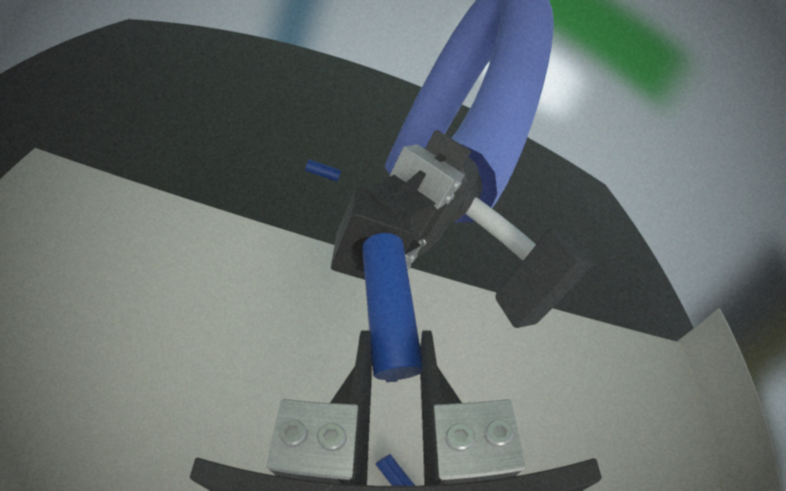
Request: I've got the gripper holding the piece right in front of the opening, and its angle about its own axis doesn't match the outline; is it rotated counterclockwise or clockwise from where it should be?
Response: It's rotated 12.2° counterclockwise from where it should be.
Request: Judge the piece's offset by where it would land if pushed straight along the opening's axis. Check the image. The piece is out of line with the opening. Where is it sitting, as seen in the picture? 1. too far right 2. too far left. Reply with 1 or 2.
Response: 1
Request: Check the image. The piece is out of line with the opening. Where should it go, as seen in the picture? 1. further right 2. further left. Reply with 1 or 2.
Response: 2
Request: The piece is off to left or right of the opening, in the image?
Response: Right
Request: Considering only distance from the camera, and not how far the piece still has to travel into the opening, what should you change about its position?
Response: Move it farther from the camera
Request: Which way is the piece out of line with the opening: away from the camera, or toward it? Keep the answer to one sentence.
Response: It is out of line toward the camera.
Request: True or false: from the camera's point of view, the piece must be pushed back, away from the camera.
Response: True
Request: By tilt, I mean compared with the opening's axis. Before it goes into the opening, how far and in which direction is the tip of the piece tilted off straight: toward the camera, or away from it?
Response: 13.8° toward the camera
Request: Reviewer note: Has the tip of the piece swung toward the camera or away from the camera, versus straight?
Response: The tip has swung 13.8° toward the camera.
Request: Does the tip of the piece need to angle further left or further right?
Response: Further right
